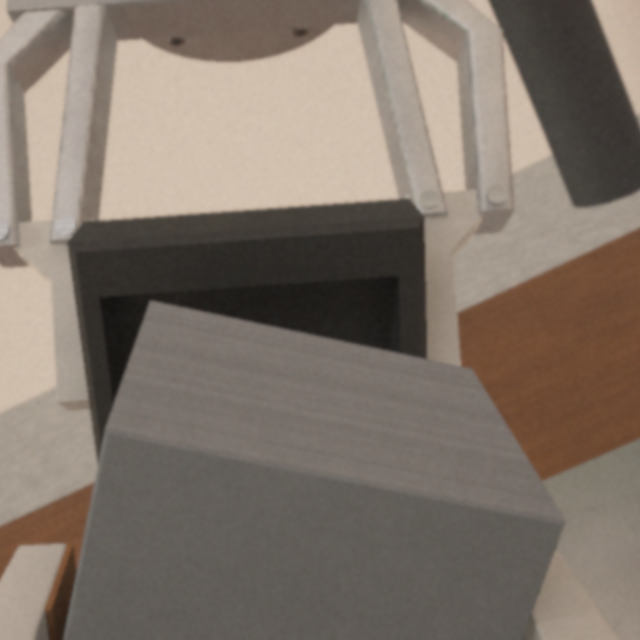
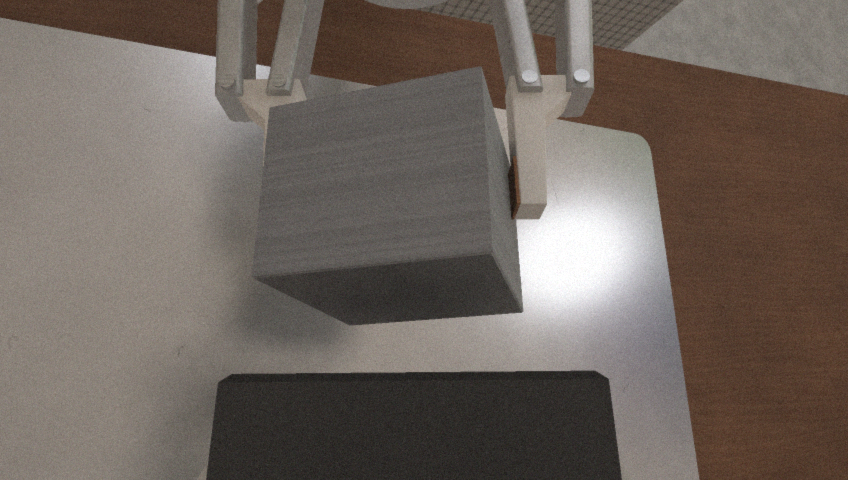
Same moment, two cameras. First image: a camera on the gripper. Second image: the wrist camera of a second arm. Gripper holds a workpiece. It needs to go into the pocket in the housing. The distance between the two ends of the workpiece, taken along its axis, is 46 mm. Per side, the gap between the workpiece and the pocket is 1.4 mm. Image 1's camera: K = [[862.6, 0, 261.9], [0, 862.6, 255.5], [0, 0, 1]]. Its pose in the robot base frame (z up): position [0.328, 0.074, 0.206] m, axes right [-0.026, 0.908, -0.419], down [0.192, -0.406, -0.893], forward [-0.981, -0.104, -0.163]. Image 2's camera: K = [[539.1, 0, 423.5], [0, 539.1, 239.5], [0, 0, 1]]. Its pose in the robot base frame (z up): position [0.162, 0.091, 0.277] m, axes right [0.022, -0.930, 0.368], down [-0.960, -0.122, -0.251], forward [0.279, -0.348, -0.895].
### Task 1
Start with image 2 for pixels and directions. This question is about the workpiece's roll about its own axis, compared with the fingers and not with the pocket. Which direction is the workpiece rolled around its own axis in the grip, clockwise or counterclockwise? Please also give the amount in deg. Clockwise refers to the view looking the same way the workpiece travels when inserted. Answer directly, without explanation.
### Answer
Clockwise, 16°

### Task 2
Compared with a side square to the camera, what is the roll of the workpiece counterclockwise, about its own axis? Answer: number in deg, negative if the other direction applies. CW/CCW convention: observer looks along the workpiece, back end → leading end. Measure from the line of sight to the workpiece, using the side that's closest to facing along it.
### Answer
-18

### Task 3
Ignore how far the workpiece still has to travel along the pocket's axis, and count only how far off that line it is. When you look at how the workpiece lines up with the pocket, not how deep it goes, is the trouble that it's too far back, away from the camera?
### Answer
No

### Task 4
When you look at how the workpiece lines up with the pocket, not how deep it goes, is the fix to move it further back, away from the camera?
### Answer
Yes

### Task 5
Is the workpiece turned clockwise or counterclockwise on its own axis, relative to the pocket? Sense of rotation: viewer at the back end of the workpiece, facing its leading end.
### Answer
Clockwise

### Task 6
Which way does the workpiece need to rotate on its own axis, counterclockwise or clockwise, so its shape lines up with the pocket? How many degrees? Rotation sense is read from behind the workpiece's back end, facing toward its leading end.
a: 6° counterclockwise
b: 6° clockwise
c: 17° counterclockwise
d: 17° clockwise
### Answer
c
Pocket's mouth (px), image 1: (259, 422)
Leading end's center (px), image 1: (275, 478)
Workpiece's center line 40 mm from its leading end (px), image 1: (283, 636)
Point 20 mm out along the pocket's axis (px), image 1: (260, 473)
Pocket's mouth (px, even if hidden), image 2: (415, 392)
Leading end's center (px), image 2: (404, 297)
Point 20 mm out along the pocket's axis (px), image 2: (415, 312)
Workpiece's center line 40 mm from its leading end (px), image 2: (404, 162)
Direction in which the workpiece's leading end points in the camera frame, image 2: [0.01, 0.93, -0.36]
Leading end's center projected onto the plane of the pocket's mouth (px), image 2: (404, 391)
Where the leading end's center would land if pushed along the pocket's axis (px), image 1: (272, 417)

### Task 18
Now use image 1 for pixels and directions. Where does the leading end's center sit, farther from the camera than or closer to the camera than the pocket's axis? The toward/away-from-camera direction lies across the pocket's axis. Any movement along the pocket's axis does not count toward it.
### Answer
Closer
